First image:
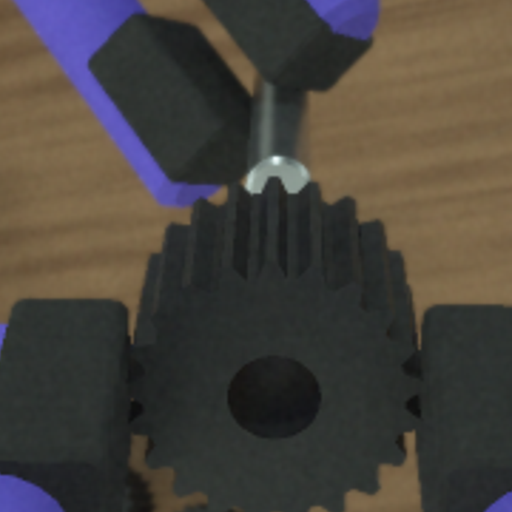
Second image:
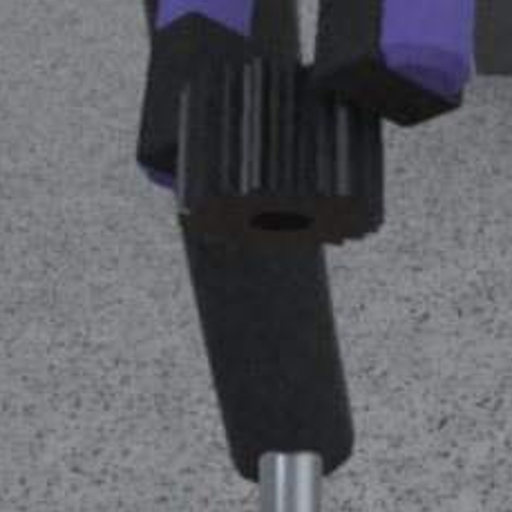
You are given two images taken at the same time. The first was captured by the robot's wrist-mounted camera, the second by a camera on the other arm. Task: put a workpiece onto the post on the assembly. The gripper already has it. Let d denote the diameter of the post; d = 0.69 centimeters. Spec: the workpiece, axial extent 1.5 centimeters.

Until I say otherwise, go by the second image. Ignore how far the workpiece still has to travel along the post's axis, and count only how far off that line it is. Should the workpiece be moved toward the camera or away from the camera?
away from the camera

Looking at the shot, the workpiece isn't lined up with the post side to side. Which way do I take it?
Right
